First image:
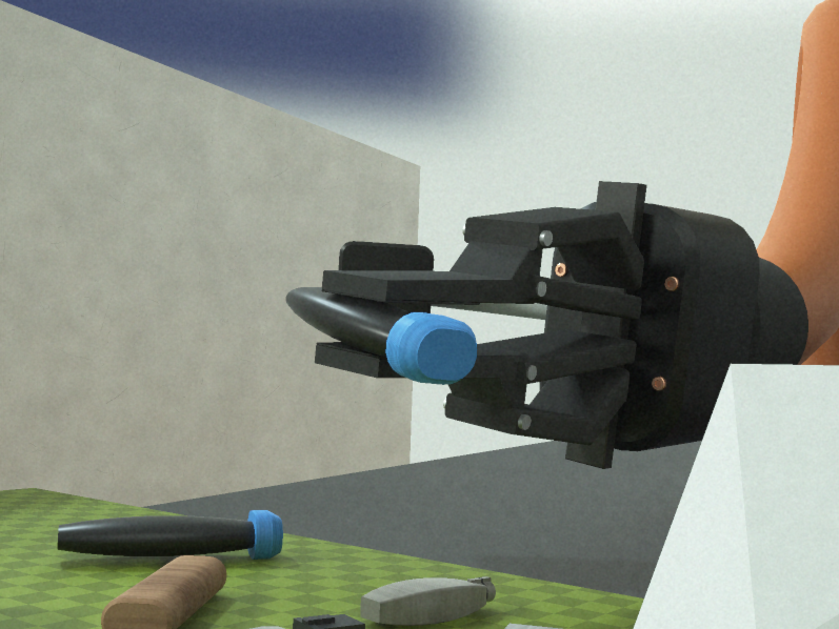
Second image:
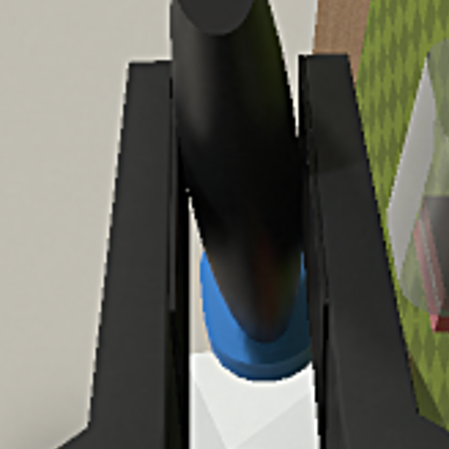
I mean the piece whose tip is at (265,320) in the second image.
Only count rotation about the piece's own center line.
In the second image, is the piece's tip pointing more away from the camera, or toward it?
Away
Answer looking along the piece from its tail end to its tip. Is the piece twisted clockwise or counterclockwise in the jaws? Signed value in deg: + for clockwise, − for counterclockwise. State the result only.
-4
